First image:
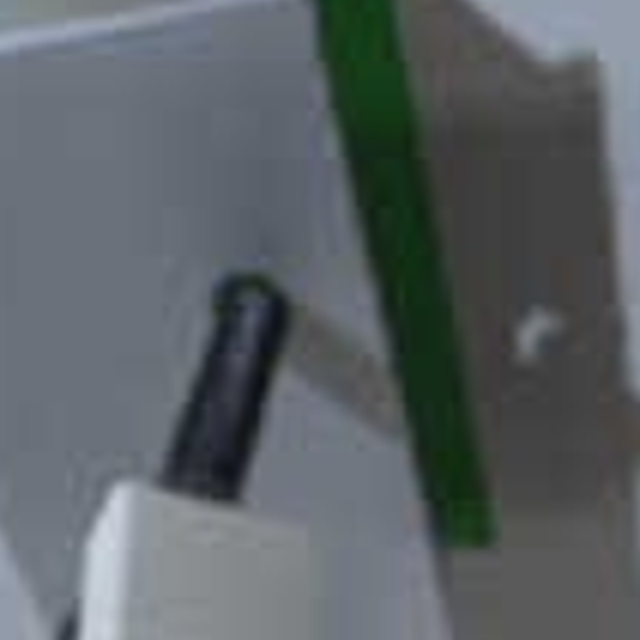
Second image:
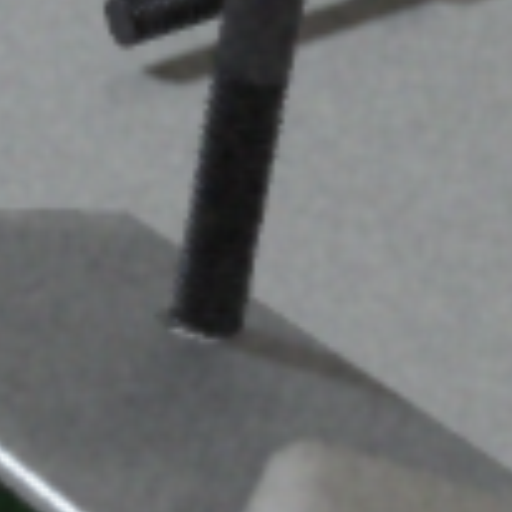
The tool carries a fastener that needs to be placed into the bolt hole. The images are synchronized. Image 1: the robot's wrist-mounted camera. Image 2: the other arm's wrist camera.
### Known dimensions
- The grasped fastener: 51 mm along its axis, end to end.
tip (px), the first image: (256, 312)
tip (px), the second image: (205, 322)
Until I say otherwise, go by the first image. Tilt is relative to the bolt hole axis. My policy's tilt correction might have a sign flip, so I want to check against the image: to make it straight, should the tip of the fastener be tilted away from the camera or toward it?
The tip should be tilted away from the camera.
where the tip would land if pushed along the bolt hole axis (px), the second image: (204, 326)
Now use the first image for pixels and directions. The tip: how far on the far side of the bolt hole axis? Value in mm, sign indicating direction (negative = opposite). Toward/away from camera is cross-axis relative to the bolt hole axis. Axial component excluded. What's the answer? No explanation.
0.2
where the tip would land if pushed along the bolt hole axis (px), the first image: (257, 310)
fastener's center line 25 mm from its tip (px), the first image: (202, 481)
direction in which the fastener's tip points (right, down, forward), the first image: [0.22, -0.71, 0.67]
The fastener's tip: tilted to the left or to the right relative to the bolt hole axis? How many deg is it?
right, 3 degrees
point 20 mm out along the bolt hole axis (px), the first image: (218, 431)
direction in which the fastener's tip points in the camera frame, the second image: [-0.18, 0.83, 0.52]
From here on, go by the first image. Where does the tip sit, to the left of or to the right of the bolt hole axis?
right
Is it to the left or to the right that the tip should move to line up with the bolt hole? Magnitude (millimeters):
left, 1.0 mm
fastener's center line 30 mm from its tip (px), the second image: (256, 42)
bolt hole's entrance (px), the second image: (195, 324)
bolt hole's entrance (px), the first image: (248, 306)
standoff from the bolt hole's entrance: 0.4 mm
